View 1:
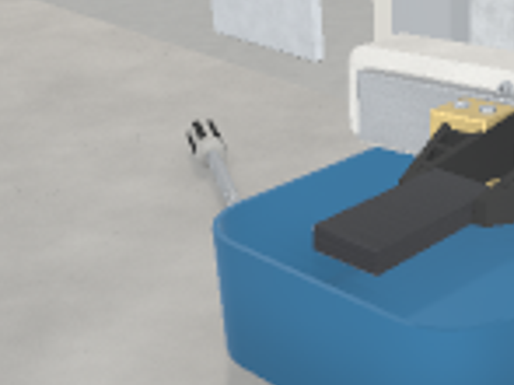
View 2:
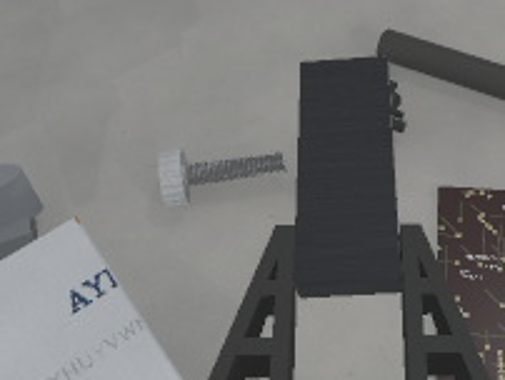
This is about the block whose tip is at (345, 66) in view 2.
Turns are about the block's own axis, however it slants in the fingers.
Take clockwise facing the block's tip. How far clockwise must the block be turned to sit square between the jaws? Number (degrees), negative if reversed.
-5
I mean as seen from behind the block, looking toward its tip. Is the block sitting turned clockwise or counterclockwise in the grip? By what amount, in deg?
5° counterclockwise
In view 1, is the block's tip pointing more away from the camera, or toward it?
toward
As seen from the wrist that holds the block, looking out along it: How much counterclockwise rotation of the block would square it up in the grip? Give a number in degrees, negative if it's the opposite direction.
-5
